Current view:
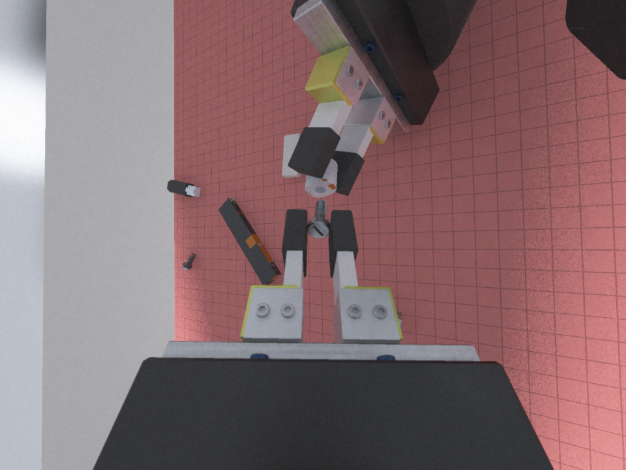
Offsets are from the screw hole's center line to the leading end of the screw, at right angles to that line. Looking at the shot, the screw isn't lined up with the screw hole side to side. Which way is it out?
Right
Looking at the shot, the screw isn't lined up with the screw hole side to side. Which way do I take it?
Left
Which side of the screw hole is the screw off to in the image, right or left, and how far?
Right, 1 mm
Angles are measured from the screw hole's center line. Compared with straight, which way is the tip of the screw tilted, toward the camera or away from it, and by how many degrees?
Away from the camera, 23.2°
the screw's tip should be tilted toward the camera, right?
yes
